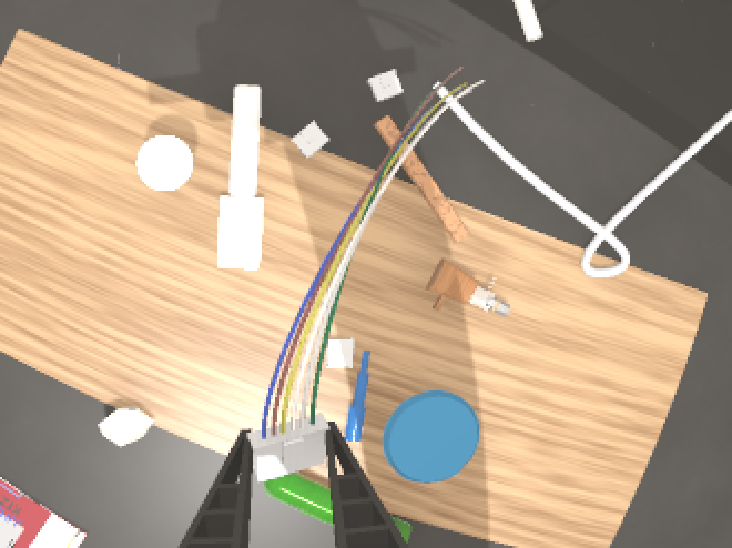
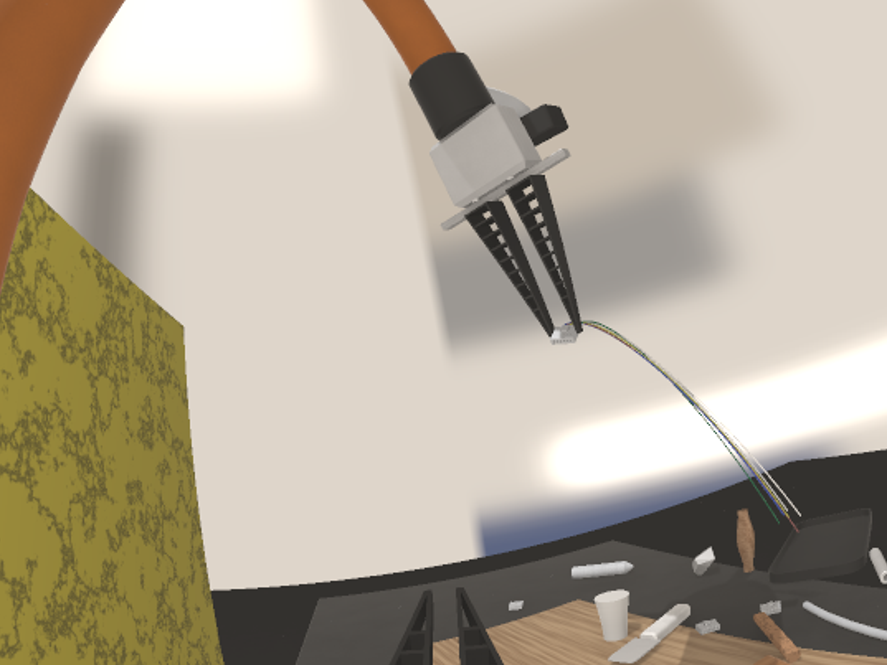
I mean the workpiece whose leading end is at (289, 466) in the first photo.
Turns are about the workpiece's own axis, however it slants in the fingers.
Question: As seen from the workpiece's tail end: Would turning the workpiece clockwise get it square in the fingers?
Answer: yes
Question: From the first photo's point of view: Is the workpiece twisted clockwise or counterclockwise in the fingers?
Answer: counterclockwise
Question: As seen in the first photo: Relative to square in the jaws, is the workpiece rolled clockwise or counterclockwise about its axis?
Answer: counterclockwise
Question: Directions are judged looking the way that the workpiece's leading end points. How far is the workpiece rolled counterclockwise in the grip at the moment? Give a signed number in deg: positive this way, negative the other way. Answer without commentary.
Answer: 16.3
